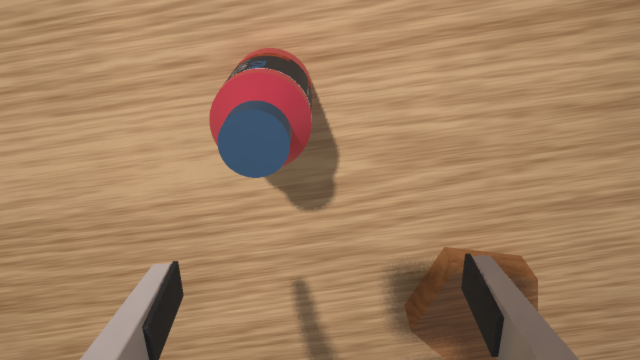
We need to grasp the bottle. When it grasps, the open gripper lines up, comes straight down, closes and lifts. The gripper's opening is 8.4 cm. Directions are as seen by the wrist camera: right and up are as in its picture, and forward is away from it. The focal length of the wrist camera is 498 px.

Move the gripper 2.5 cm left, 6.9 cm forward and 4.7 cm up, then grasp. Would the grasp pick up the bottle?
Yes

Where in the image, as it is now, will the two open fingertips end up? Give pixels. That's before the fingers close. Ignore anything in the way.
(168, 139) and (361, 134)

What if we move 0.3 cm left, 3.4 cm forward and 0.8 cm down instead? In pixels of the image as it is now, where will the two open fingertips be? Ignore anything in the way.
(198, 282) and (427, 276)

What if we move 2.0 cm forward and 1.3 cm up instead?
(197, 227) and (445, 221)

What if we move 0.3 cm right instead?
(192, 278) and (474, 270)

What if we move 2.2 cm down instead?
(180, 351) and (461, 344)

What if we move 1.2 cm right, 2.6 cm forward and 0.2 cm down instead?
(236, 267) and (475, 261)

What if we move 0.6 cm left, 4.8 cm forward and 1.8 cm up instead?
(200, 207) and (412, 201)

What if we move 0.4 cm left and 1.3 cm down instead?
(169, 323) and (450, 316)

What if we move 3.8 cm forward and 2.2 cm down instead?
(209, 316) and (433, 311)
